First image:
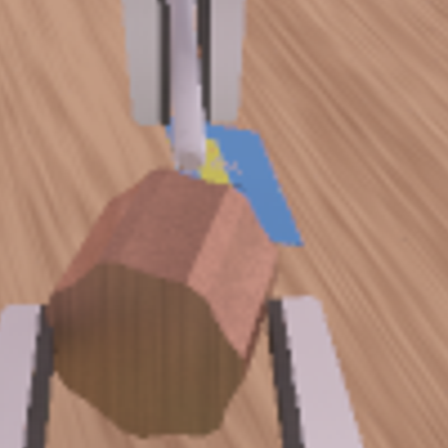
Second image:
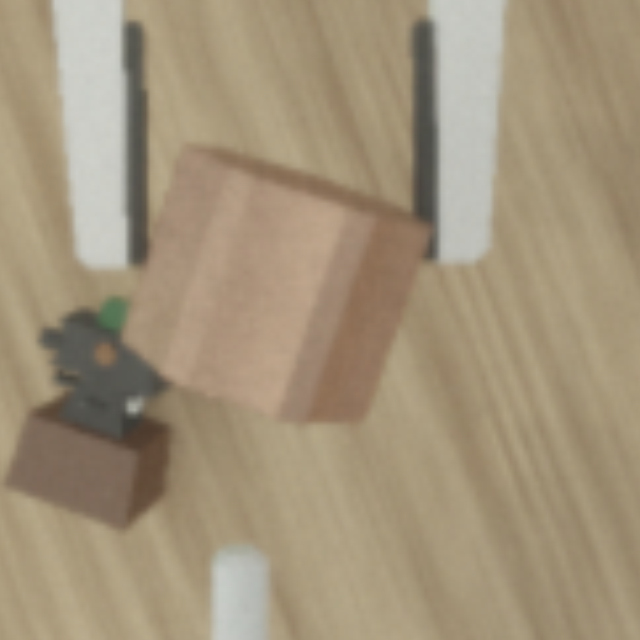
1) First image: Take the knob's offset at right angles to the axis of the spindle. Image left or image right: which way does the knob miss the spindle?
Image left

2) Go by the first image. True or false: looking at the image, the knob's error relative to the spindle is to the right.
False

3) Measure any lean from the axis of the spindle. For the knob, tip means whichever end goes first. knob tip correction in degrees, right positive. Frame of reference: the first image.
-18.7

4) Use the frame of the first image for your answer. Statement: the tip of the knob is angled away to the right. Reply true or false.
true

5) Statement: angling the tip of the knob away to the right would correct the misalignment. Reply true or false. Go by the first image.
false

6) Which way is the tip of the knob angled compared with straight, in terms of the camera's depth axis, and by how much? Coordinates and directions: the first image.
Away from the camera, 5.1°

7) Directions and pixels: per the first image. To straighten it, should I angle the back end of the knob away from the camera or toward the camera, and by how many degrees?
Away from the camera, 5.1 degrees

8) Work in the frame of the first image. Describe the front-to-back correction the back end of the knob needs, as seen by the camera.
Leaning away from the camera
